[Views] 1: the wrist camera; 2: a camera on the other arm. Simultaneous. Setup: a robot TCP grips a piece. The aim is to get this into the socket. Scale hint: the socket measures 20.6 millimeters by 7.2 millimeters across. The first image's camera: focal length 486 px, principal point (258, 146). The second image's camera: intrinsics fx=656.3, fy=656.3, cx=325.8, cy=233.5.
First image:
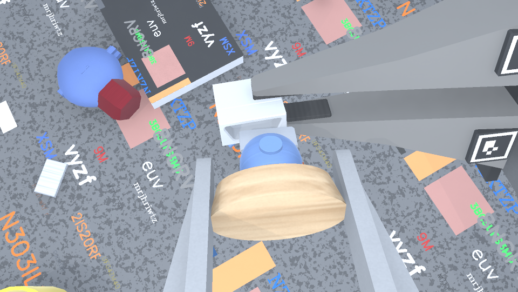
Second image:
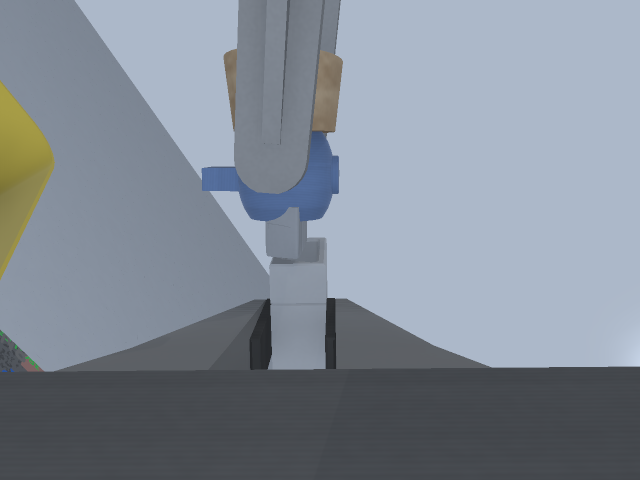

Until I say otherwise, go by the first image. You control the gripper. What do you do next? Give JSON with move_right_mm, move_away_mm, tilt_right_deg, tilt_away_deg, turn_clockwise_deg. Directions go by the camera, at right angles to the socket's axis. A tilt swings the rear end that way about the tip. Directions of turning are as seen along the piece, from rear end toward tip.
{"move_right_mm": -4.0, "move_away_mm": -3.0, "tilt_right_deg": 4, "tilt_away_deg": 1, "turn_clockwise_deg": -2}
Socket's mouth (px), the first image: (254, 130)
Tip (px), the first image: (266, 135)
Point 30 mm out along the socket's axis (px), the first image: (268, 193)
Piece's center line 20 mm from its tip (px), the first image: (272, 175)
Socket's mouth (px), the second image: (300, 249)
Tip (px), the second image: (286, 250)
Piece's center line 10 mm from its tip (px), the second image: (286, 202)
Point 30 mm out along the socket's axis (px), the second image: (297, 105)
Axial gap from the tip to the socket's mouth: 1 mm
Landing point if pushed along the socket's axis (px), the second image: (286, 254)
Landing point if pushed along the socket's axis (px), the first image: (266, 133)

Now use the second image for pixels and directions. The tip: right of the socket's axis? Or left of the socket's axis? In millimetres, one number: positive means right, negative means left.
-3

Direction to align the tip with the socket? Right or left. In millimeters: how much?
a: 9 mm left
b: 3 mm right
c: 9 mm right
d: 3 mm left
b

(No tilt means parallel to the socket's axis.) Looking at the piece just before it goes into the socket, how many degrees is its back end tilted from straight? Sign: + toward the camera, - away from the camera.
-4°

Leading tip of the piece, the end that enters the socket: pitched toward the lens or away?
Toward the lens
